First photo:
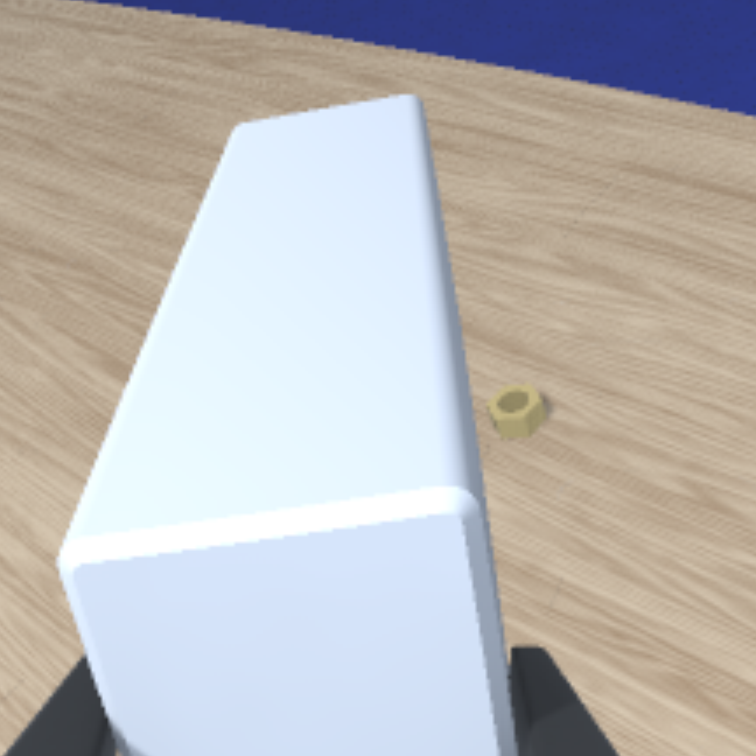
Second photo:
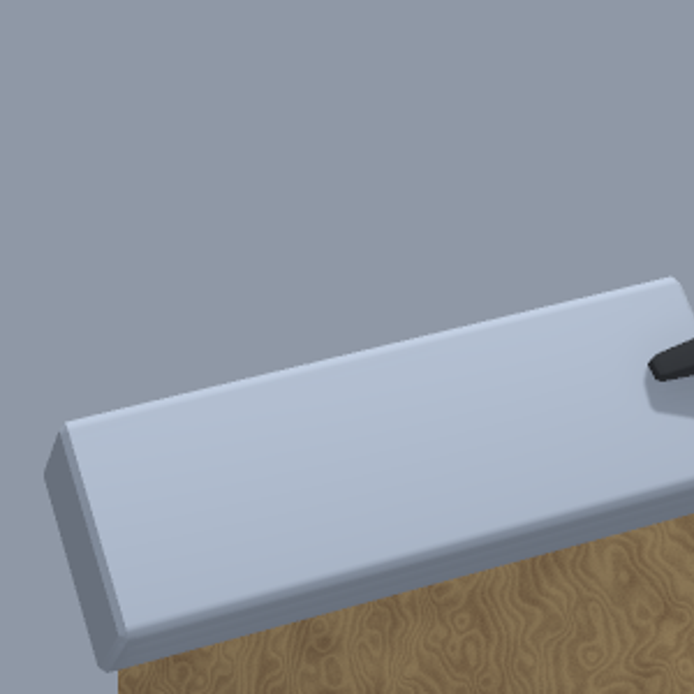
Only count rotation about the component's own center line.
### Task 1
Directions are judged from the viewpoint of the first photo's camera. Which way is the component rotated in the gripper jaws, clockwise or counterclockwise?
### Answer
Counterclockwise
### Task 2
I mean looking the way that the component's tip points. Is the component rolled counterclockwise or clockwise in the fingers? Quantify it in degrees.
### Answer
Counterclockwise, 12 degrees
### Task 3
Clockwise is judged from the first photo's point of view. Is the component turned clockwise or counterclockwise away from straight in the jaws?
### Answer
Counterclockwise
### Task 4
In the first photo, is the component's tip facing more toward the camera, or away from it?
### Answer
Away
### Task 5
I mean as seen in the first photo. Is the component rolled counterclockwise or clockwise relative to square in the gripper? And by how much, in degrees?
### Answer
Counterclockwise, 12 degrees
